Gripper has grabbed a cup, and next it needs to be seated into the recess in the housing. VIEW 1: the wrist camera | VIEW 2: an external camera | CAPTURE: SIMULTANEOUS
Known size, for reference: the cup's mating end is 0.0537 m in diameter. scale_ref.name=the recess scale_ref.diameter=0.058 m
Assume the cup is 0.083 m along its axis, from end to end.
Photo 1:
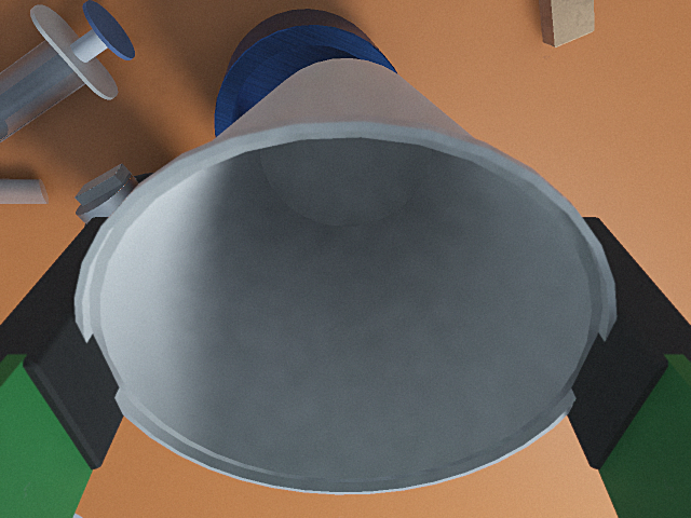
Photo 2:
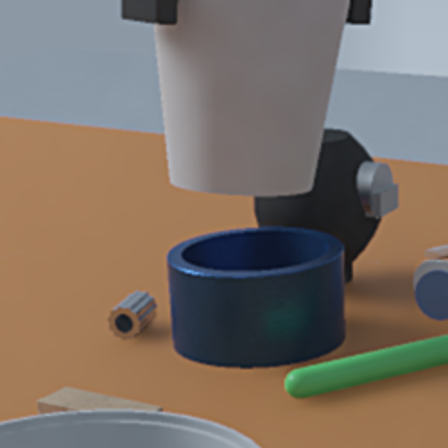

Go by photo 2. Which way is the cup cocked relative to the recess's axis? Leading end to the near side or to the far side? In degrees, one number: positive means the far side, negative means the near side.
-5
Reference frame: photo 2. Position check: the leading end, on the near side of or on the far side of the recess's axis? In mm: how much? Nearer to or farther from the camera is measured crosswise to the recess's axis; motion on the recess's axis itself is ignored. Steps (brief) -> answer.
Photo 2: leading end at x=241, y=184, recess at x=254, y=250
Photo 1: leading end at x=345, y=152, recess at x=315, y=133
Let g be the gap along the axis, d the offset away from photo 2's camera, and s the offset to the right in photo 2
s ≈ -4.0 mm
In photo 2 it looks 24.6 mm out along the axis: 0.96 g + 0.27 d = 24.6
In photo 1 it looks 7.9 mm across the axis (right is positive): -0.67 d - 0.75 s = 7.9
Solving: g = 27.7 mm, d = -7.3 mm
=> Near side, 7.3 mm
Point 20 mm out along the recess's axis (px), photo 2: x=252, y=198
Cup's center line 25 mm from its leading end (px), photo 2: x=244, y=115
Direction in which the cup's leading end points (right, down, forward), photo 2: [-0.04, 0.91, 0.41]
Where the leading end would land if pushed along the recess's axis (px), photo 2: x=244, y=256
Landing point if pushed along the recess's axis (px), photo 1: x=335, y=121
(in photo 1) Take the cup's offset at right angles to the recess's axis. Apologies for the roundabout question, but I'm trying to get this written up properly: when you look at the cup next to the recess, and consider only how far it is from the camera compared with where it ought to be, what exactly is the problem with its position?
It's too close to the camera
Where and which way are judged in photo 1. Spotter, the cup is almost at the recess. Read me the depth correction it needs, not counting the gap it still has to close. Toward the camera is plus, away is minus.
-2.3 mm
